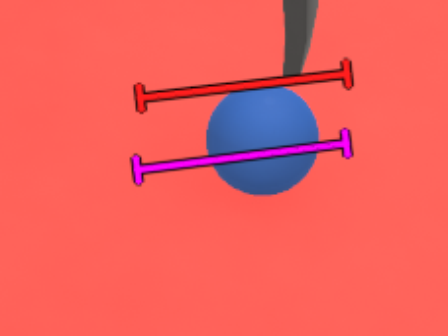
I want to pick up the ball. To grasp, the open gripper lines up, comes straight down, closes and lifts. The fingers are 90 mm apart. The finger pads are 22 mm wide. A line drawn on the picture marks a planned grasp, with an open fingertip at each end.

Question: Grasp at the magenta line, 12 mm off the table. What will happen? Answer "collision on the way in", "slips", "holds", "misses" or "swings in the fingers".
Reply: holds
